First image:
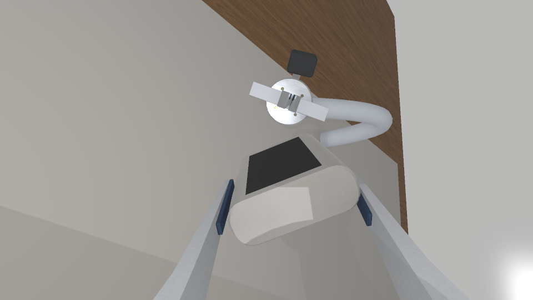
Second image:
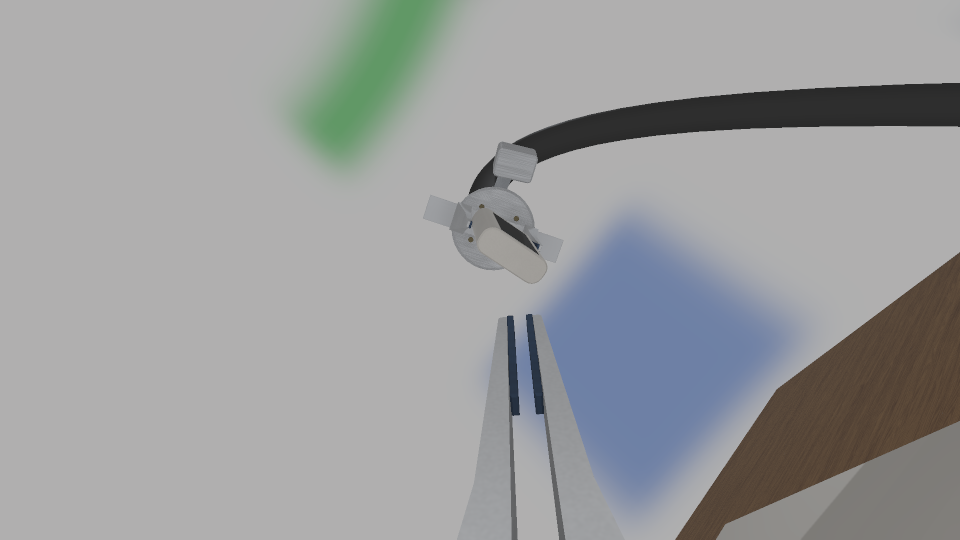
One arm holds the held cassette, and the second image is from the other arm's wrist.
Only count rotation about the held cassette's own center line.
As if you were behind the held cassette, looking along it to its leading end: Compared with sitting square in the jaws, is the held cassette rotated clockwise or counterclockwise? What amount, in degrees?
16.1° counterclockwise
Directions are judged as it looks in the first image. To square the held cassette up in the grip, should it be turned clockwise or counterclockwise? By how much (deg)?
16.1° clockwise
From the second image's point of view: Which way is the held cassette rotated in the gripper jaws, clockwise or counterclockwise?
clockwise
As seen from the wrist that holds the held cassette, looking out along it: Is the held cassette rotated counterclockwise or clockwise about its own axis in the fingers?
counterclockwise
